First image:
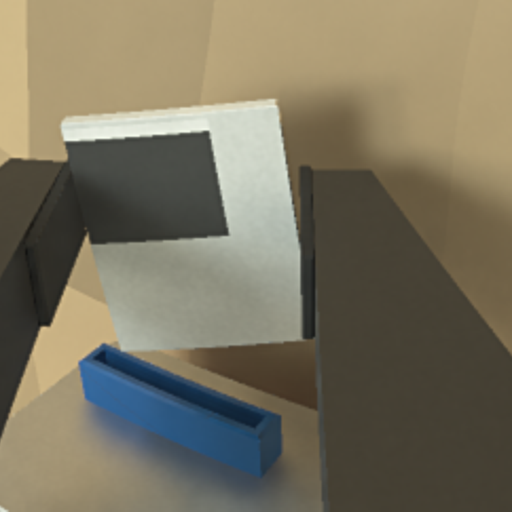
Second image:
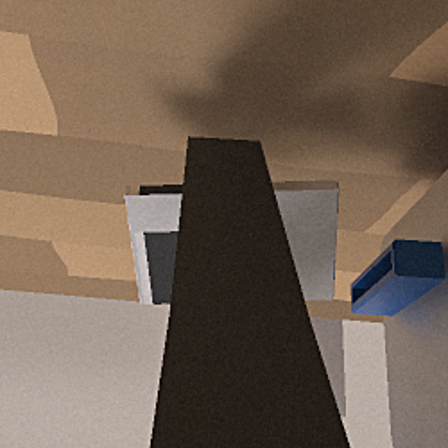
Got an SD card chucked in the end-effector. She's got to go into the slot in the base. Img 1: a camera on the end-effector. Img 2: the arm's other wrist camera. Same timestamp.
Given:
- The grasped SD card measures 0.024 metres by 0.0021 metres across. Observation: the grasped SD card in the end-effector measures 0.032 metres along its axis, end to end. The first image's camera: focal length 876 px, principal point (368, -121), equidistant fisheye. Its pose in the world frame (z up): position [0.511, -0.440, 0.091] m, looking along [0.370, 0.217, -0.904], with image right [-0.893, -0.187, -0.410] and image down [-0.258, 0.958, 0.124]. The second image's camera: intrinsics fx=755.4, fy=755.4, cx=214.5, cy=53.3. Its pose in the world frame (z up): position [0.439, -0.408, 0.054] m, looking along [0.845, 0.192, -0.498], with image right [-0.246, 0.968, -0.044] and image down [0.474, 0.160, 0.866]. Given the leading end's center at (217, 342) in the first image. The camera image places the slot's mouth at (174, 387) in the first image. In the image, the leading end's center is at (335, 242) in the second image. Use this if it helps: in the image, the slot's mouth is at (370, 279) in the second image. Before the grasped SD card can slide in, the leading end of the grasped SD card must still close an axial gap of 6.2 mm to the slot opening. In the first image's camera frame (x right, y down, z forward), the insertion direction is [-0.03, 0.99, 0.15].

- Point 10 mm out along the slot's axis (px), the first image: (168, 327)
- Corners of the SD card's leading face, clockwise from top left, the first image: (124, 342), (315, 329), (315, 339), (121, 352)
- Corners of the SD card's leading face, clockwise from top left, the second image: (337, 179), (339, 189), (333, 299), (332, 289)
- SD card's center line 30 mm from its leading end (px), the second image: (145, 247)
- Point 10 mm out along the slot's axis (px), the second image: (307, 275)
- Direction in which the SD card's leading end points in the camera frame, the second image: [1.00, -0.03, -0.03]
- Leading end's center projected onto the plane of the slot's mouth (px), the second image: (374, 245)
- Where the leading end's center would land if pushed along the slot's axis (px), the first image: (220, 379)
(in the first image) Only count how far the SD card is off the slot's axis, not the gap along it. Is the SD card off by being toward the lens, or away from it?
Away from the lens, 1 mm.
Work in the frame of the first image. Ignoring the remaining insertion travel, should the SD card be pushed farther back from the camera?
No.
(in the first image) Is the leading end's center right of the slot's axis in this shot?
Yes
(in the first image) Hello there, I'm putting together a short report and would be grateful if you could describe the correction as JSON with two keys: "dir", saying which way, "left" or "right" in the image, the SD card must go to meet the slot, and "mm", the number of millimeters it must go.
{"dir": "left", "mm": 6}
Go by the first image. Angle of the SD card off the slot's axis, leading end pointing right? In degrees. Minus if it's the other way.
+7.6
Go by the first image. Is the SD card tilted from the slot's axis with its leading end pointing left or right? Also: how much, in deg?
Right, 7.6 deg
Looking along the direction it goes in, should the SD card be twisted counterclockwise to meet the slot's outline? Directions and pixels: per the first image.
No.
